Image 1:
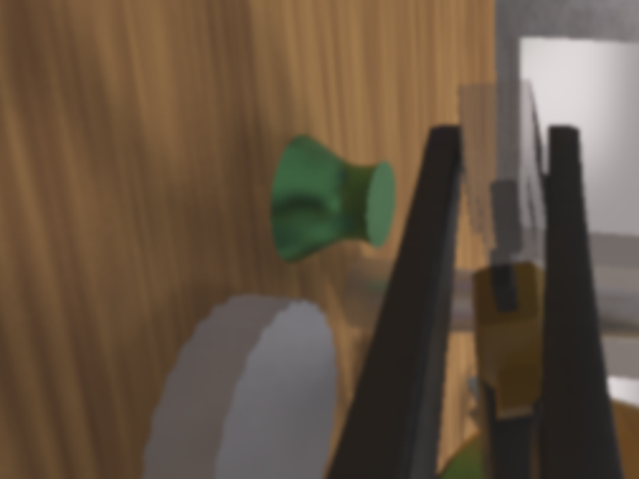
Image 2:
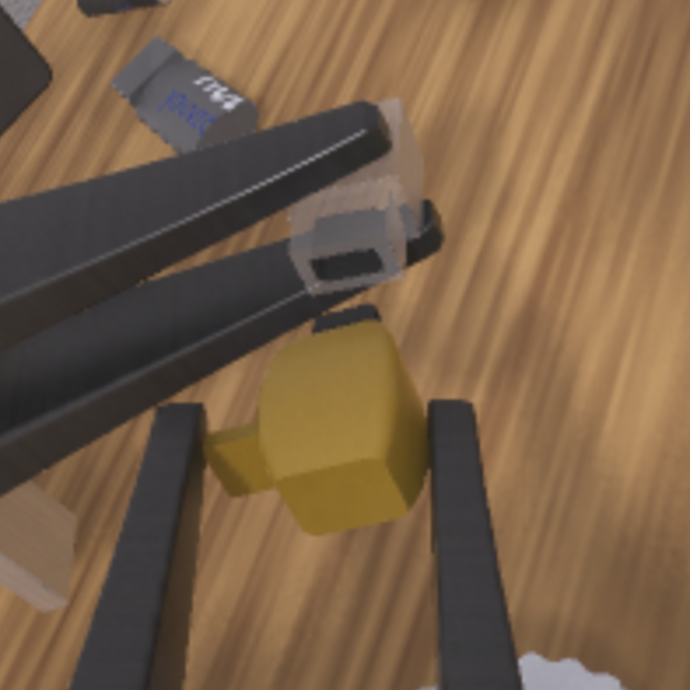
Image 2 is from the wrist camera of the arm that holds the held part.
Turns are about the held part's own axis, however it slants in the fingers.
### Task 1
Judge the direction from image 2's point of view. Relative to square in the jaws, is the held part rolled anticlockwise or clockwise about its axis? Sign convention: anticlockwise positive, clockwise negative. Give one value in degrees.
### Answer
17.7
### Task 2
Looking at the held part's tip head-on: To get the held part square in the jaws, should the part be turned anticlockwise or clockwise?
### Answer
anticlockwise
